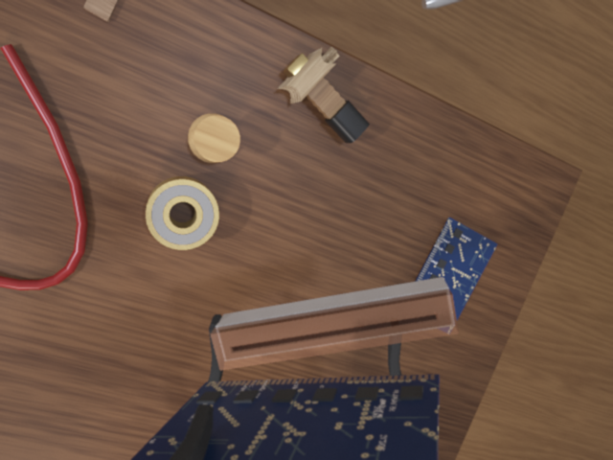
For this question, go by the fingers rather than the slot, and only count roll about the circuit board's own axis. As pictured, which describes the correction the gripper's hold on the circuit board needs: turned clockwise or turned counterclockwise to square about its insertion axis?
It needs to be turned clockwise.
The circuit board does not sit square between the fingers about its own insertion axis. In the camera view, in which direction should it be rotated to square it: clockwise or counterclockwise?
Clockwise
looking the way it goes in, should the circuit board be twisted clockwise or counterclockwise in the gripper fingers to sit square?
clockwise
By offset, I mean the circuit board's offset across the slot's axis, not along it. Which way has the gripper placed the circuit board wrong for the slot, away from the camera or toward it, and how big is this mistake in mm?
Away from the camera, 4 mm.
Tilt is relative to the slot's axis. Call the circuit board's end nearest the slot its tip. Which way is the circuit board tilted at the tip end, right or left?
Right
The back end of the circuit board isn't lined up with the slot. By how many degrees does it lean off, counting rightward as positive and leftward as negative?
-10°
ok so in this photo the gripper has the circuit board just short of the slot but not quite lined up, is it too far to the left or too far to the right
too far to the left
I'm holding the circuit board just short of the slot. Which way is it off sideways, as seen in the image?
Left.
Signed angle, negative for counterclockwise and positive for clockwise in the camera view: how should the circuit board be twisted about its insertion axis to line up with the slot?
-2°
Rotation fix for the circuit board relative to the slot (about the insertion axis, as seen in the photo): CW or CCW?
CCW
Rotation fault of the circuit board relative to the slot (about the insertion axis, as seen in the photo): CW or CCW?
CW
